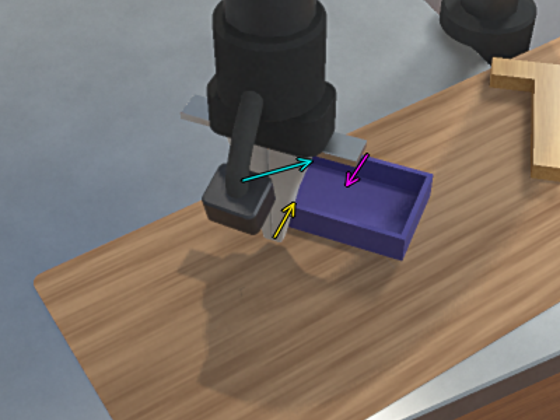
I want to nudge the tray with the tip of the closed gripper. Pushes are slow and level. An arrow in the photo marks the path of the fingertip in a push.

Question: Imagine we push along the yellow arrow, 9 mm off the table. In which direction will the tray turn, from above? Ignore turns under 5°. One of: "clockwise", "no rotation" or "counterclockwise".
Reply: clockwise
